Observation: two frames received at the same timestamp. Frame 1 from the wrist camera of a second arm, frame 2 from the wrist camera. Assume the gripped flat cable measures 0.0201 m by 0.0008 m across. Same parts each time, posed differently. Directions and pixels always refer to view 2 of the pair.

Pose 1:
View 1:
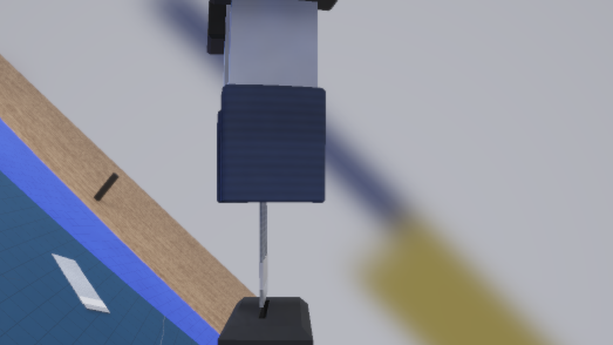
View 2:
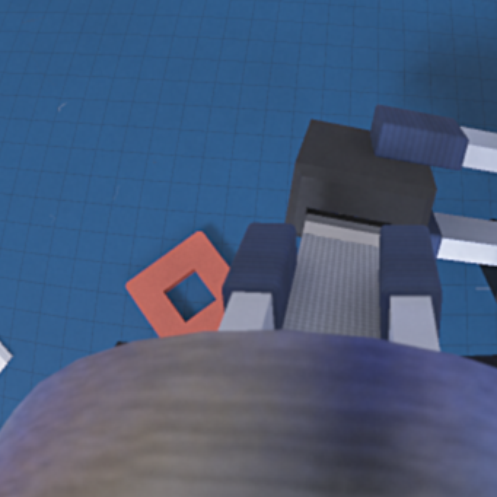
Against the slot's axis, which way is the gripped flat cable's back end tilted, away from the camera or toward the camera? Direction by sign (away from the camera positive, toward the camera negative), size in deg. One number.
0.1
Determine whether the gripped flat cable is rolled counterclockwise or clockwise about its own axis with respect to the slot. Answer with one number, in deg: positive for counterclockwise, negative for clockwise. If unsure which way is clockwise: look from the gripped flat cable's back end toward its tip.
0.0
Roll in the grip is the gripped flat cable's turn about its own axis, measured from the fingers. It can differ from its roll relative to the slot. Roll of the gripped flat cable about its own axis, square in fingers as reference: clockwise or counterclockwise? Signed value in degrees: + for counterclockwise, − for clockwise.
-10.8
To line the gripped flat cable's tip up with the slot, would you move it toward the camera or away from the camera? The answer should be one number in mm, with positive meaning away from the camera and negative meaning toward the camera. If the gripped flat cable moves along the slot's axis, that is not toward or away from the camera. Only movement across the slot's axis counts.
0.0

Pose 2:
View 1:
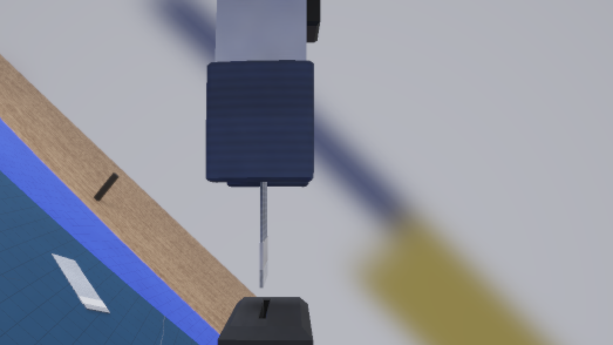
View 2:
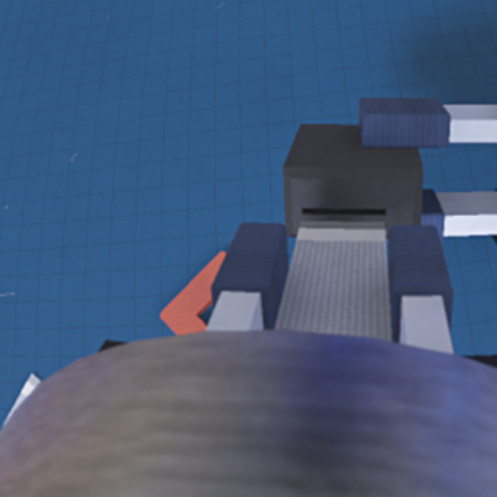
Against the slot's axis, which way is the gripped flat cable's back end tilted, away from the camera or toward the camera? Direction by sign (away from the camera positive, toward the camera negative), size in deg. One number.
0.0
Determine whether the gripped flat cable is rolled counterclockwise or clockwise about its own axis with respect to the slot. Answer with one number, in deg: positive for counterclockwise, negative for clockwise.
0.0
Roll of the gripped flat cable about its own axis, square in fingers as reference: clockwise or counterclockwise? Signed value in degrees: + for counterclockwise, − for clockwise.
0.0
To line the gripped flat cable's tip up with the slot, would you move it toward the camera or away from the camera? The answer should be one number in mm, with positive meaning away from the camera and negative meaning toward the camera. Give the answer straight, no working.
0.0

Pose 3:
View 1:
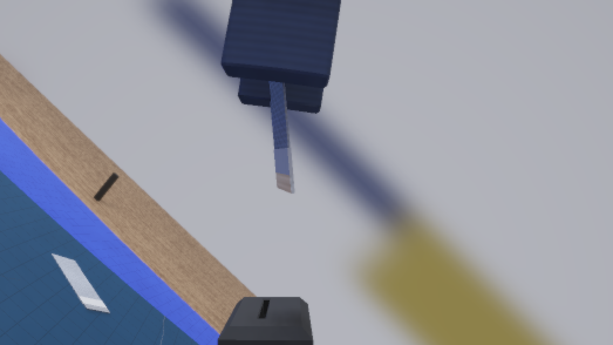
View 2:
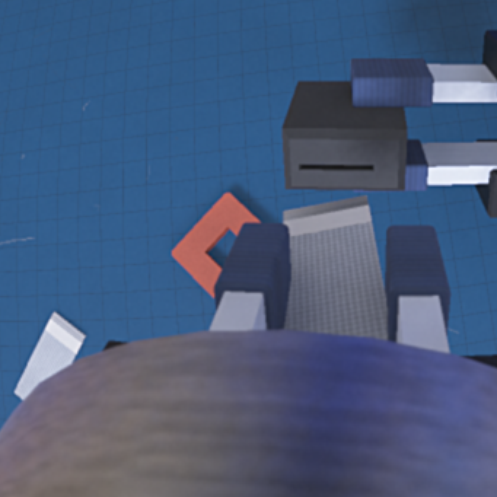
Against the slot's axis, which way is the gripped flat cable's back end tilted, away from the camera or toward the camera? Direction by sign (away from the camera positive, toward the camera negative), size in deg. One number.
4.1
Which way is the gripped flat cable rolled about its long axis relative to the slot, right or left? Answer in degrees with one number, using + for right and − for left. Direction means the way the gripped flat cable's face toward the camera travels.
-10.4
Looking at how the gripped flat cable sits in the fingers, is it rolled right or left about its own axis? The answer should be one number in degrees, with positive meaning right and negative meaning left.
-10.1
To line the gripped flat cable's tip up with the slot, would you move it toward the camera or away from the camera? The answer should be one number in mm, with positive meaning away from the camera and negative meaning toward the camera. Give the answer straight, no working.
4.8

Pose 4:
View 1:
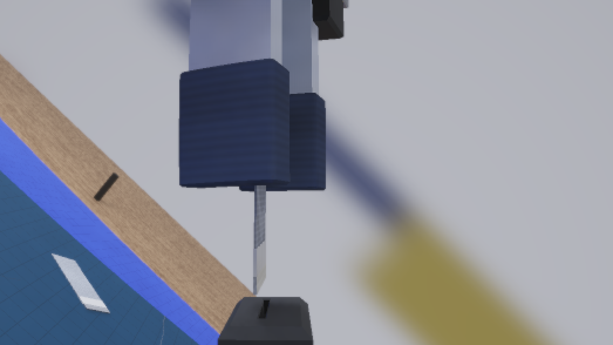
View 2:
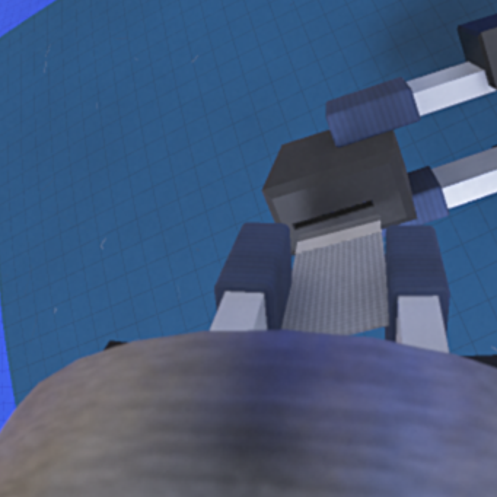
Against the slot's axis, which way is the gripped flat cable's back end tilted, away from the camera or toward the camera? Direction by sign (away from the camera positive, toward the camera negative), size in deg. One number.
-1.2
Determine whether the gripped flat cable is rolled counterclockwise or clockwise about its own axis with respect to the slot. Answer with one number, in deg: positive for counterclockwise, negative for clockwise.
-2.4
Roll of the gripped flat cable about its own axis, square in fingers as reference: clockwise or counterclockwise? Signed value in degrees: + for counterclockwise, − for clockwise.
16.3
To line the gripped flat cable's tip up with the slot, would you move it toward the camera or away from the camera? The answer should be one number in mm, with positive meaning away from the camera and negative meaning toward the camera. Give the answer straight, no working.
-0.2

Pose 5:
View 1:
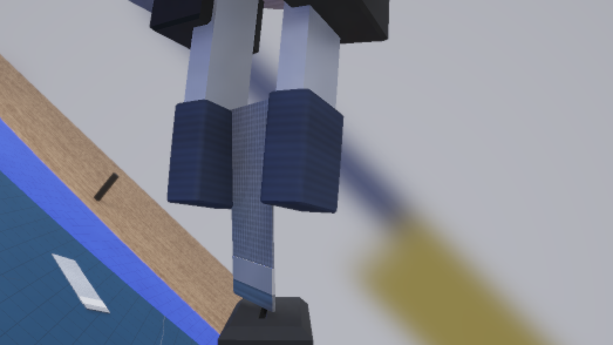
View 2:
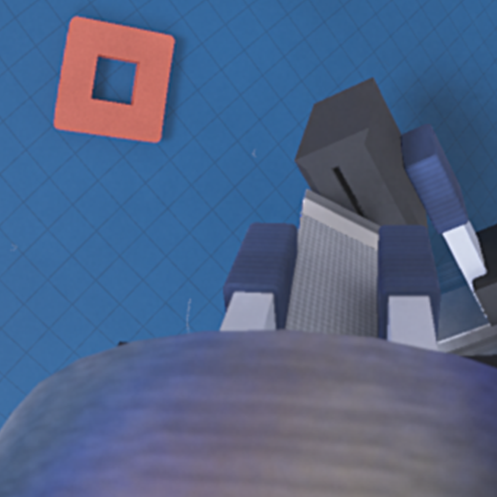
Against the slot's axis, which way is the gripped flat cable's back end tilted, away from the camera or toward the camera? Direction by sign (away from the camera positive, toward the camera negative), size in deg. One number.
3.5
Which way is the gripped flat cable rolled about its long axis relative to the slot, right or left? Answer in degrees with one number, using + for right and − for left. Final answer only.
-32.8
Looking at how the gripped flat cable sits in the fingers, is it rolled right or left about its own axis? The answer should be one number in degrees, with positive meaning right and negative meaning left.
30.6
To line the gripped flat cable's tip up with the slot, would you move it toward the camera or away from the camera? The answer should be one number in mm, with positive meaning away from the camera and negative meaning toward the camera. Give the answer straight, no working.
-1.1

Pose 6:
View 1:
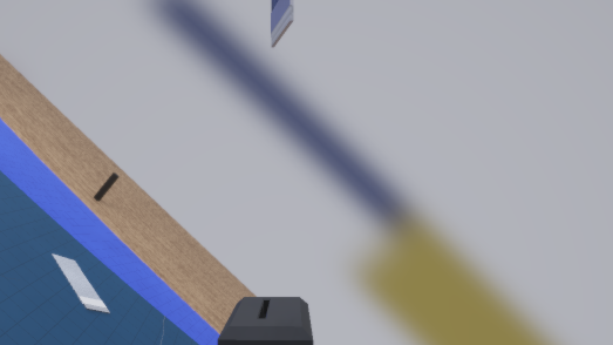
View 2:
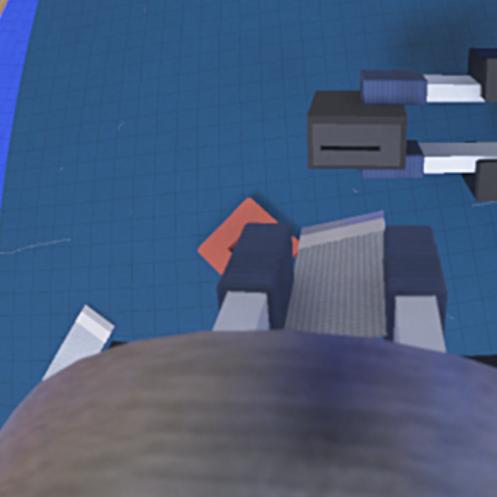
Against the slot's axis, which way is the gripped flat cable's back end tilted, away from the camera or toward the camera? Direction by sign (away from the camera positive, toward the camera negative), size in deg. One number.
0.9
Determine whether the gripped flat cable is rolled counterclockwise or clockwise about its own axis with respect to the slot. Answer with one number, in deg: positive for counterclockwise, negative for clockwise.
14.4
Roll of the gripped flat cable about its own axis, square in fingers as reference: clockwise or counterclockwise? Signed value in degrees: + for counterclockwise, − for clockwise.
14.4
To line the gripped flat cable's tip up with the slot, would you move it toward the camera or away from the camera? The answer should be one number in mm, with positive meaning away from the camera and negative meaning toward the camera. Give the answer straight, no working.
3.9
